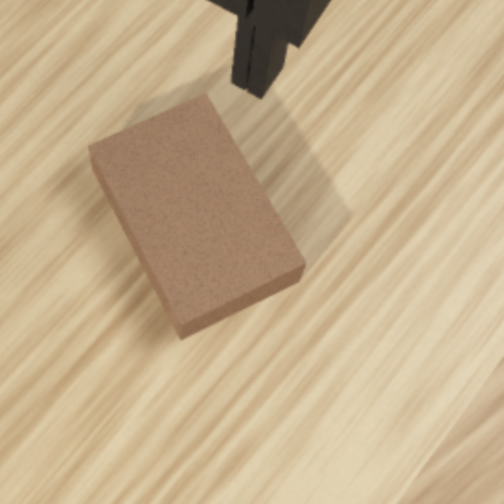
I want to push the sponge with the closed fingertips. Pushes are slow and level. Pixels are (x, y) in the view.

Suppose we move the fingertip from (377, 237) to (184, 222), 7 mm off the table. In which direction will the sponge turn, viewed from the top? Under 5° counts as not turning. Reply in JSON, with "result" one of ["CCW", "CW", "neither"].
{"result": "CW"}
